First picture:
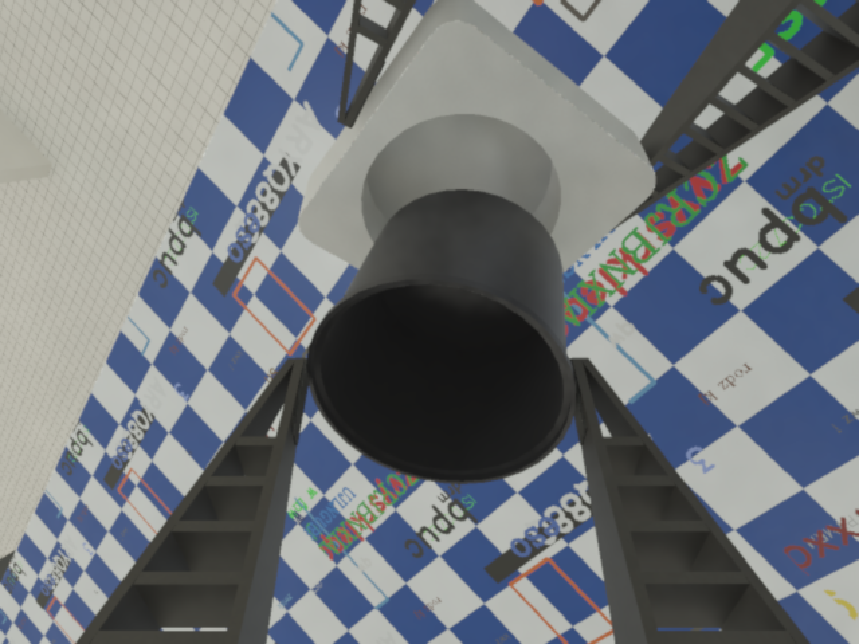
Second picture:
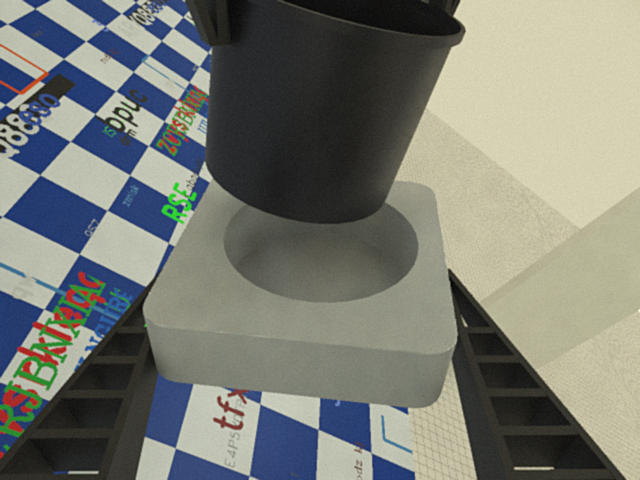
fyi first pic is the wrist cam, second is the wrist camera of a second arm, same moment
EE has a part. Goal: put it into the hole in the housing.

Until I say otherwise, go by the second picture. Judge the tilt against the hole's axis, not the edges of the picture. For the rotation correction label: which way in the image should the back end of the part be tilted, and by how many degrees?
Left, 11°

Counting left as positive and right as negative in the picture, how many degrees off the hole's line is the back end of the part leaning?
-11°

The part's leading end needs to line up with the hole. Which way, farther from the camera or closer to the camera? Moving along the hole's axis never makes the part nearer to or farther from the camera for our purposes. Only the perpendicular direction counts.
Closer

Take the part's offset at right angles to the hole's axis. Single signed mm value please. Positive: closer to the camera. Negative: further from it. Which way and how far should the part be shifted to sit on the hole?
9

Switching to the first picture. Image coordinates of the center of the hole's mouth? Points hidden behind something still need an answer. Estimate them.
[460, 207]

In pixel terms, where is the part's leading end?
[465, 276]

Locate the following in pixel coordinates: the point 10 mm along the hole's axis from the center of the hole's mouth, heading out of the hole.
[462, 229]

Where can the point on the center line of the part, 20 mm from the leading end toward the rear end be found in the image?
[454, 321]

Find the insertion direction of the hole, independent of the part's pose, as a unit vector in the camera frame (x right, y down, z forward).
[0.00, -0.67, 0.74]

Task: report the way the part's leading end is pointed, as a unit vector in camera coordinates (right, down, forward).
[0.18, -0.59, 0.79]

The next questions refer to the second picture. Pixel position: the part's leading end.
[298, 169]

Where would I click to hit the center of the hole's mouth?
[321, 235]

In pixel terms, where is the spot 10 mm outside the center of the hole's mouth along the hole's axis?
[322, 204]

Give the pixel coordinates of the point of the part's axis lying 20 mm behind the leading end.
[315, 100]

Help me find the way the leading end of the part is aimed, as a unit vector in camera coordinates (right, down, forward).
[-0.23, 0.78, 0.57]

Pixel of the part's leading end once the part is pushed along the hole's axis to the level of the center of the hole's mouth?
[297, 215]

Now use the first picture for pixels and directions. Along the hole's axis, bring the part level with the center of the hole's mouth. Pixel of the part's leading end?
[463, 242]
